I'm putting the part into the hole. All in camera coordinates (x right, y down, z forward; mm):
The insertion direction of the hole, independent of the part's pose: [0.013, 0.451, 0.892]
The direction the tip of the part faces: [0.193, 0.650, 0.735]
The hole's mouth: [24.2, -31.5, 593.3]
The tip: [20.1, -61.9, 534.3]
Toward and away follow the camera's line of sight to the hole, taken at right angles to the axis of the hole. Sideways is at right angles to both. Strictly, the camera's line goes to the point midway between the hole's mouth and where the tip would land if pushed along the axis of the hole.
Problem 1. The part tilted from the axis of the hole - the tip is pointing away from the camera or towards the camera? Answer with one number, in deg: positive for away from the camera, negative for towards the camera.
-14.1

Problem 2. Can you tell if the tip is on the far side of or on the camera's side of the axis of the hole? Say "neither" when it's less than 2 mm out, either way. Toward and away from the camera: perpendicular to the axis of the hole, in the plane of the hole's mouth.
neither

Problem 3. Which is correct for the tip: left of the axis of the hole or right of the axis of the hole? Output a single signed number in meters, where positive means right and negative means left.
-0.003

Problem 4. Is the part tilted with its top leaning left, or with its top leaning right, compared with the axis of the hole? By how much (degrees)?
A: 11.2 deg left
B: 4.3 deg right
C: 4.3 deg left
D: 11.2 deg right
A
